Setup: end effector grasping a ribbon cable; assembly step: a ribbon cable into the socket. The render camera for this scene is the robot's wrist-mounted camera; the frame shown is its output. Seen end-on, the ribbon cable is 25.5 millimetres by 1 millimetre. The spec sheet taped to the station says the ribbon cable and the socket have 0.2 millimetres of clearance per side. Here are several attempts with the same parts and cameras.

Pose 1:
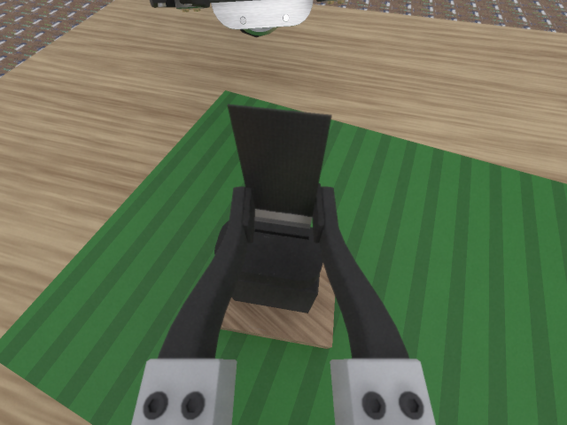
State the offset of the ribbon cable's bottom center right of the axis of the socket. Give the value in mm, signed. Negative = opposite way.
0.0

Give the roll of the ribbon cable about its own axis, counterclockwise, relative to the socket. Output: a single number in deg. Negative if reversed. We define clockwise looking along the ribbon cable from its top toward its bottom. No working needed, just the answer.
0.0

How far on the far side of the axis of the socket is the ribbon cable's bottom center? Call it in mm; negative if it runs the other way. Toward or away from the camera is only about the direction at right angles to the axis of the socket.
+0.1

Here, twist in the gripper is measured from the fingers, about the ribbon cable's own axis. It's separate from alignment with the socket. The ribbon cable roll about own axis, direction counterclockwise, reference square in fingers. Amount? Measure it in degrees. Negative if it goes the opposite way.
-9.3
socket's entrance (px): [281, 234]
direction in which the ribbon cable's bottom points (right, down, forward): [0.00, 0.51, 0.86]

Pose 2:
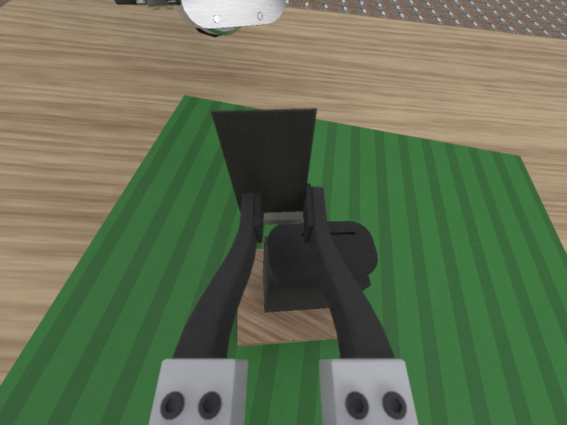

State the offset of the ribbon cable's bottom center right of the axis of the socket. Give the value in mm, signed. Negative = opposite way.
-25.7

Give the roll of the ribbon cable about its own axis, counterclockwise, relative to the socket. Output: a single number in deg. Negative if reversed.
-2.4

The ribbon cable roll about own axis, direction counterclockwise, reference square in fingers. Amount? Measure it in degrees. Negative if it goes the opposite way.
+2.1
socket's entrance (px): [329, 233]
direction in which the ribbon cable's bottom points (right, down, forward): [0.00, 0.51, 0.86]

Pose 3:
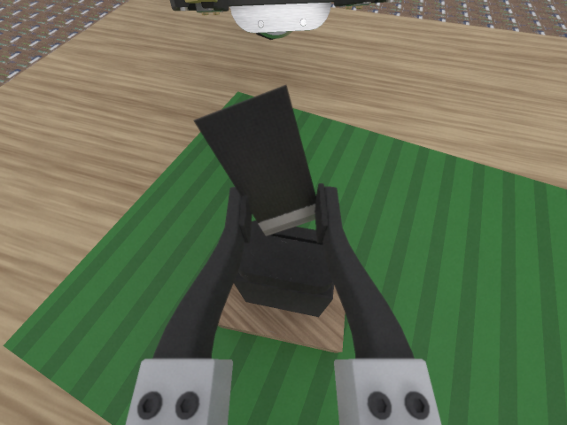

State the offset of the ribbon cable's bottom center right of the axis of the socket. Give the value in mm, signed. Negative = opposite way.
-2.8

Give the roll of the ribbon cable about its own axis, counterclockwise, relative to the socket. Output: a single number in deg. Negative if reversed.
+23.3

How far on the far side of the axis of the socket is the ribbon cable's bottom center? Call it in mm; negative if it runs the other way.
-0.5

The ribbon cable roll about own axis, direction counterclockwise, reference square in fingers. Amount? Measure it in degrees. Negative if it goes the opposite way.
+11.3
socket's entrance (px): [298, 239]
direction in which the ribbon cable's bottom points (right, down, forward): [0.27, 0.59, 0.76]

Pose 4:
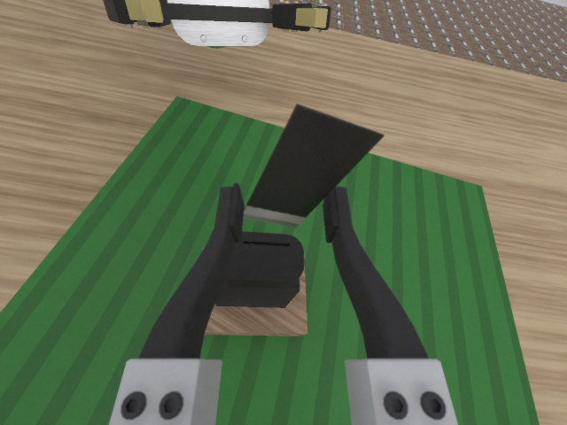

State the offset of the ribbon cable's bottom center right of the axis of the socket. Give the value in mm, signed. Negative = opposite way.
-1.2

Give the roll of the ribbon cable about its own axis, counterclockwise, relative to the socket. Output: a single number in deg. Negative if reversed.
0.0

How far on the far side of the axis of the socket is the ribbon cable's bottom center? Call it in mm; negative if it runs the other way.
-4.0

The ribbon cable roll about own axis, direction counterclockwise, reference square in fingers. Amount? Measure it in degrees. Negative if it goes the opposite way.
-0.1
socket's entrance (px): [266, 243]
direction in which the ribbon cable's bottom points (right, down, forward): [-0.37, 0.47, 0.80]

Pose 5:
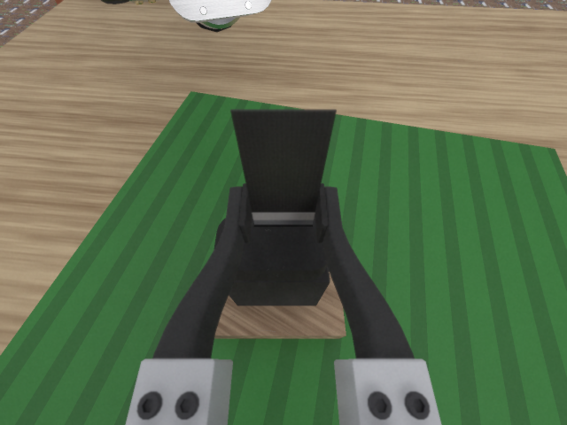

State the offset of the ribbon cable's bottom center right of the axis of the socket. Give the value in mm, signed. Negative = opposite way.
0.0

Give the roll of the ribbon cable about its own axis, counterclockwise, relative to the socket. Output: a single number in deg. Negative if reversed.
0.0

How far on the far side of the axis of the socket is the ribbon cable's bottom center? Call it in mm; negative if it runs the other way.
0.0

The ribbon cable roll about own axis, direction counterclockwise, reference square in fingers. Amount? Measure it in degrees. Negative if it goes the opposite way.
0.0
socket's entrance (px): [283, 225]
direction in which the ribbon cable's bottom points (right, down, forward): [0.00, 0.51, 0.86]

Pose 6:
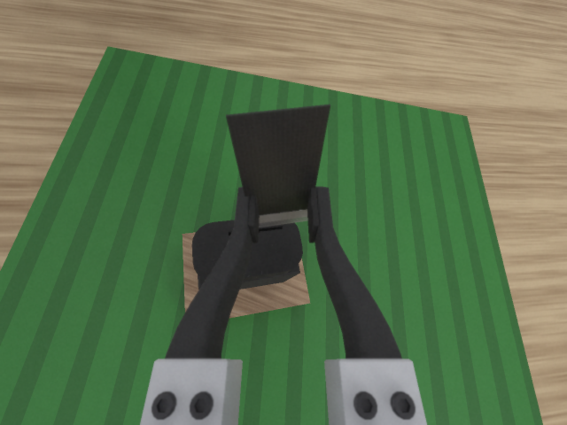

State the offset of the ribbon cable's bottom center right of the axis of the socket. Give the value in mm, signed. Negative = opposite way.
+9.5

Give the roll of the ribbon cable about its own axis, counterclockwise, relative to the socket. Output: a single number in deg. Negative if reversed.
-1.4

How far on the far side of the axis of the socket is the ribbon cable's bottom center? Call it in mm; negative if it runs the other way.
+3.5

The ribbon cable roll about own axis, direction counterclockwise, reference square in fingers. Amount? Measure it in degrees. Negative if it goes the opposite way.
+9.1
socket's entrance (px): [256, 230]
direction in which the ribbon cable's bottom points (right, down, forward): [0.00, 0.51, 0.86]

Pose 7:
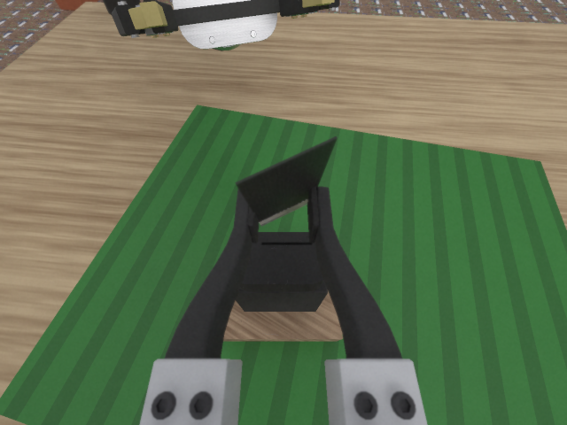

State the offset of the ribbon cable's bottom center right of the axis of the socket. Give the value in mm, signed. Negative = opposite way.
-0.6

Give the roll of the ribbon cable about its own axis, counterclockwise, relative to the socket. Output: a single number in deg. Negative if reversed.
+26.0

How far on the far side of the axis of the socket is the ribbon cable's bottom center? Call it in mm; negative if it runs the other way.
+5.9

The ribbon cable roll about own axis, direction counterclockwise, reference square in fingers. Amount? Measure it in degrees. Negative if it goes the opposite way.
+26.1
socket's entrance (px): [287, 243]
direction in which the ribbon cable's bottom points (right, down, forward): [0.01, 0.21, 0.98]

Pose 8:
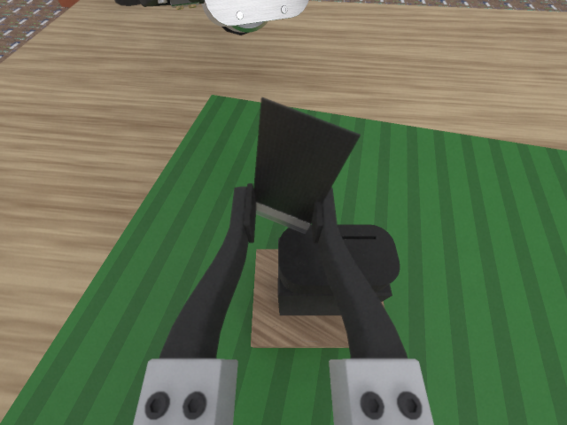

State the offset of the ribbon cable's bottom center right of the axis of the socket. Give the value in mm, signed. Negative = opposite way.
-30.1

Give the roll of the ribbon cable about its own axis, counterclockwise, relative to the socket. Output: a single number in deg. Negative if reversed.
-20.1

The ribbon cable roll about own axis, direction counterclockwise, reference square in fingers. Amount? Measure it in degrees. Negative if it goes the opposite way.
-20.3
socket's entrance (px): [346, 237]
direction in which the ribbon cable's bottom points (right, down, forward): [-0.15, 0.48, 0.87]
